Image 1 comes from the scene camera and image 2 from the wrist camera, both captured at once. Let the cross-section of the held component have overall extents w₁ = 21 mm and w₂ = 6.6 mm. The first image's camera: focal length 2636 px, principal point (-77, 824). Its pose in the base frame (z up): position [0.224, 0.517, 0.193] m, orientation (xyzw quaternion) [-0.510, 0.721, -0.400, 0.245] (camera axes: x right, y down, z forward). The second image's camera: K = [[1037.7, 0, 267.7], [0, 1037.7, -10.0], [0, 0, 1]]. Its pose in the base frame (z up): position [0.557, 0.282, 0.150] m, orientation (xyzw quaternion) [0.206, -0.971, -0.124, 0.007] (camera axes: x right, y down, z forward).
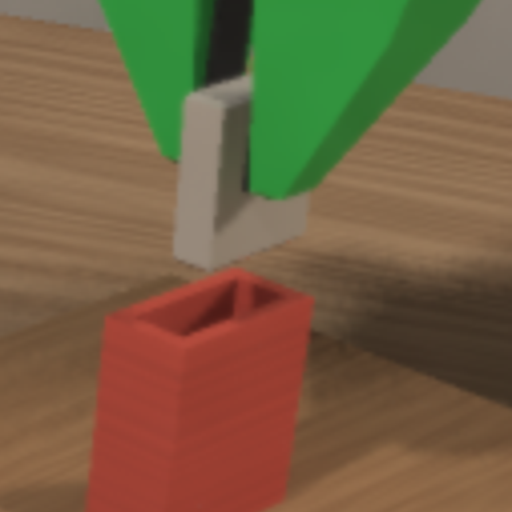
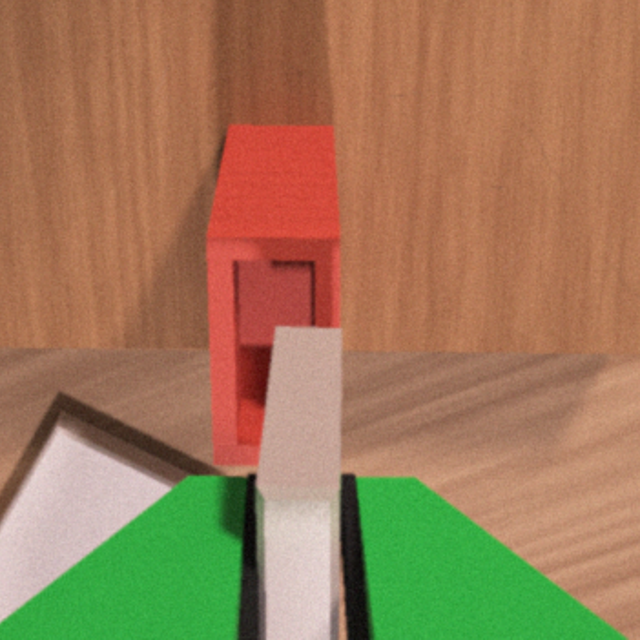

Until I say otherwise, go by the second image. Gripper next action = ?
Tilt the held component's tail end 2° to the right, pivoting on its leading end. Shift the held component 4 mm to the left. Then slide it straight in.

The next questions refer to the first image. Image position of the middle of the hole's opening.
(211, 306)

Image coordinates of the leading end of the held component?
(239, 250)

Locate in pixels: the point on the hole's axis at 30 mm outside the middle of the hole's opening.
(237, 99)

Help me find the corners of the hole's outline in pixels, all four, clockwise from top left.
(132, 316), (238, 277), (287, 296), (182, 337)

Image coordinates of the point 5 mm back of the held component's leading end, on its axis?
(242, 215)

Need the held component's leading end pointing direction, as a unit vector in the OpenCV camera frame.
[-0.02, 0.84, 0.54]

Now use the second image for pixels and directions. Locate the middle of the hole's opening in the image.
(274, 355)

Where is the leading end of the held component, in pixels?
(309, 414)

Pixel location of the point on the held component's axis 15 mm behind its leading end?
(302, 523)

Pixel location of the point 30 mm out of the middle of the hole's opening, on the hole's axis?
(263, 564)

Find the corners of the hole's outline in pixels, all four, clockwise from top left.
(232, 259), (315, 260), (315, 446), (236, 445)

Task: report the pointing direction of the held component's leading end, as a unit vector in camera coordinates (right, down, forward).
[0.08, -0.25, 0.96]

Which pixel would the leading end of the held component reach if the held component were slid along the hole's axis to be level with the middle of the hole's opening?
(309, 358)

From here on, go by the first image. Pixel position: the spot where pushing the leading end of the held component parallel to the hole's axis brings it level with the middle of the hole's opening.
(230, 315)

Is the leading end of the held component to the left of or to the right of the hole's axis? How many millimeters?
3 mm right

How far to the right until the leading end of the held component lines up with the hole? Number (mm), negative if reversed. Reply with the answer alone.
-3

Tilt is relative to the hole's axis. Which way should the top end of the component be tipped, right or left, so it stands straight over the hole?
It should be tipped right.

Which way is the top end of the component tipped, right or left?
It's tipped left.
